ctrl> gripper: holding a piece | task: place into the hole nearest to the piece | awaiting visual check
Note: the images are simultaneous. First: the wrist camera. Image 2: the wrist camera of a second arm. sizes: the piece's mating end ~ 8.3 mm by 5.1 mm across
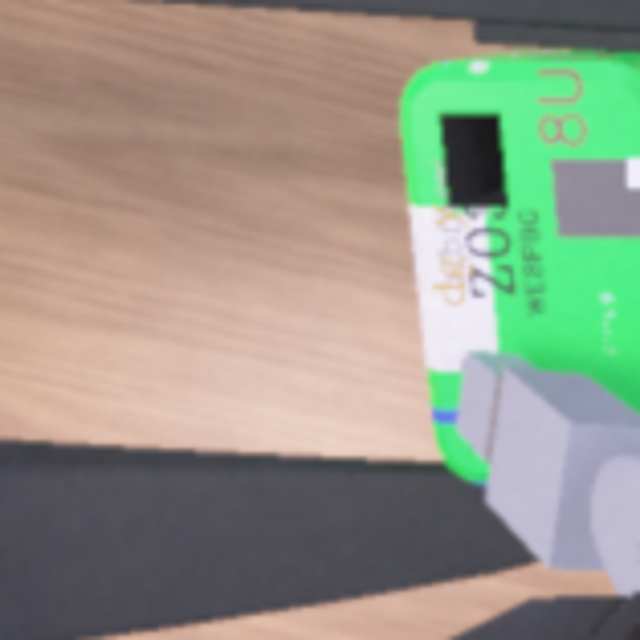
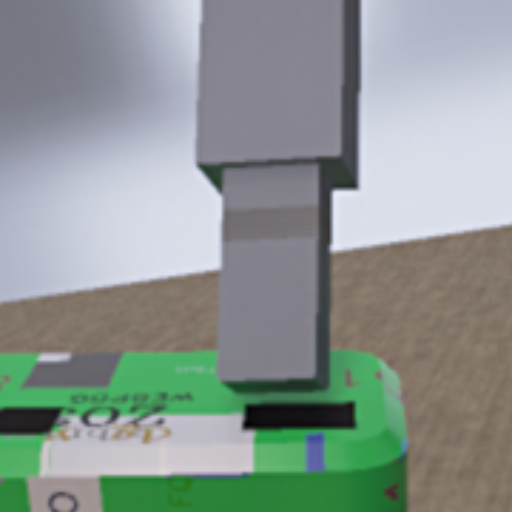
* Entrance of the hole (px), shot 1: (497, 404)
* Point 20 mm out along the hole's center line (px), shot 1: (420, 457)
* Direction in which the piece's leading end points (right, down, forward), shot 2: [0.00, 0.99, -0.17]
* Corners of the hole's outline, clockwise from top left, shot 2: (245, 403), (355, 401), (356, 428), (240, 430)
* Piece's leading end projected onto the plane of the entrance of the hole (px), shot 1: (495, 385)

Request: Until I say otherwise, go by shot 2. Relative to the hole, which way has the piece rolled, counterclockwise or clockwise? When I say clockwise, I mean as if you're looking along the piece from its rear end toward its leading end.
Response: Clockwise

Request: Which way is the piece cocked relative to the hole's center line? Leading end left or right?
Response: Left

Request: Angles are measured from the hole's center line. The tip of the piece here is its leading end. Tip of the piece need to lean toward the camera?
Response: No
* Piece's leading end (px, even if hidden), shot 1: (485, 391)
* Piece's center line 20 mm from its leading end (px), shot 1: (540, 441)
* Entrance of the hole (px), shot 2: (299, 415)
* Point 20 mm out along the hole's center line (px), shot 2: (291, 177)
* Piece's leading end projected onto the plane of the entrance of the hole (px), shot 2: (274, 416)
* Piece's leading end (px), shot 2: (273, 386)
